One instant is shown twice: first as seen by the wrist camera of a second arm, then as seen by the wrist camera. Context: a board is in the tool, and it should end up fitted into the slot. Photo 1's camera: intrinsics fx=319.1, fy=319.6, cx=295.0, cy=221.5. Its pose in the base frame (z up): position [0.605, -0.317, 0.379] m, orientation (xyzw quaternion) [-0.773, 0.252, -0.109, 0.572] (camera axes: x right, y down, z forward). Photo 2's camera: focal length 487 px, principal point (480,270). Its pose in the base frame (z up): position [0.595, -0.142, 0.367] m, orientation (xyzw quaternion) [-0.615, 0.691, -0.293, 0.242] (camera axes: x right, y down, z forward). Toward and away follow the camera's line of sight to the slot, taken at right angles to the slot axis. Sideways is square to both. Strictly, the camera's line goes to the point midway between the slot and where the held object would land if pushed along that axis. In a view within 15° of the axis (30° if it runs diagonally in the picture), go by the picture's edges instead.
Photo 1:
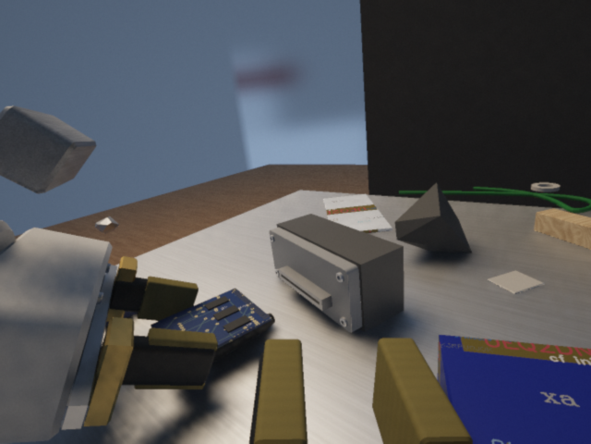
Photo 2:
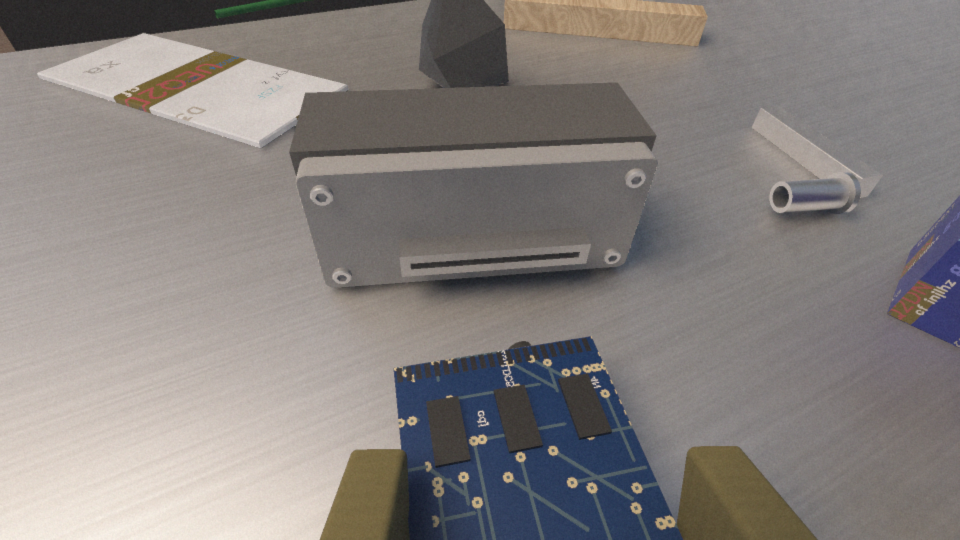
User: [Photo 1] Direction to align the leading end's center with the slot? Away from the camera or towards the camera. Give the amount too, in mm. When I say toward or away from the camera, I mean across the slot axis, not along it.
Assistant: Towards, 3.9 mm

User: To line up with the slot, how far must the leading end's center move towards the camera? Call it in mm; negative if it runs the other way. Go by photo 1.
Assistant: +3.9

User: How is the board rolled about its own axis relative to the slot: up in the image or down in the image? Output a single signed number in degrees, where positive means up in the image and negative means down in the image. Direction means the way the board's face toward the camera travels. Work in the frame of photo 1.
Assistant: +0.4

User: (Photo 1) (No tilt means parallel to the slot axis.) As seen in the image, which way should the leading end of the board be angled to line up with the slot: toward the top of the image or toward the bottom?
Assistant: bottom

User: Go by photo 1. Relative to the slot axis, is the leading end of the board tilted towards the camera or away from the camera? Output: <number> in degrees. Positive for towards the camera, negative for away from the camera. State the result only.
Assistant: -3.6
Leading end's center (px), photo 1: (252,302)
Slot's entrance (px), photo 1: (298,287)
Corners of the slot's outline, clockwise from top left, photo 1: (280,273), (319,302), (319,305), (281,276)
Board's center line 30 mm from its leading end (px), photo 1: (204,325)
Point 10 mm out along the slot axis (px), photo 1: (284,293)
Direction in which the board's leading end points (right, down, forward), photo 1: [0.81, -0.28, 0.52]
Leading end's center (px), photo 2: (495,352)
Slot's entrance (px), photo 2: (496,260)
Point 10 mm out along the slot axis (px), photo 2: (502,287)
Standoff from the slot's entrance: 29.6 mm
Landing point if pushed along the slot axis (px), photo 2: (478,261)
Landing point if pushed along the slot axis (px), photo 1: (294,284)

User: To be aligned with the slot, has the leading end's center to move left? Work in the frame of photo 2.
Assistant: No

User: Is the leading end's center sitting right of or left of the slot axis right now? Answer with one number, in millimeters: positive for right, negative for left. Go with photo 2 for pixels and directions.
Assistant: -4.7

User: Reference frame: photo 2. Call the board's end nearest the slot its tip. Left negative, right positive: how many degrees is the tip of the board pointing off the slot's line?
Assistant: -4.3°
